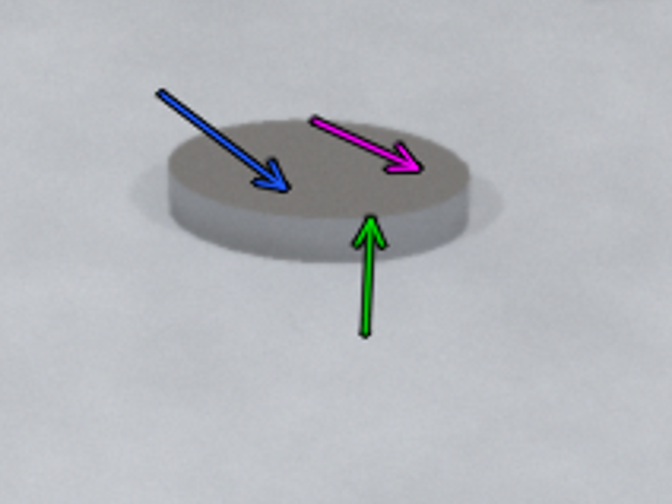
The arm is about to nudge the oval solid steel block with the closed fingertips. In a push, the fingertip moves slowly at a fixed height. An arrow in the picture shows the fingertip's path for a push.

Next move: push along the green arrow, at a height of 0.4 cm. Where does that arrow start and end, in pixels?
From [365, 333] to [370, 219]

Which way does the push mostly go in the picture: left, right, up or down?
up

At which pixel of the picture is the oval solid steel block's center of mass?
[319, 189]

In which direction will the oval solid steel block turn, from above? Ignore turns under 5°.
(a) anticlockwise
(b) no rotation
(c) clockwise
a
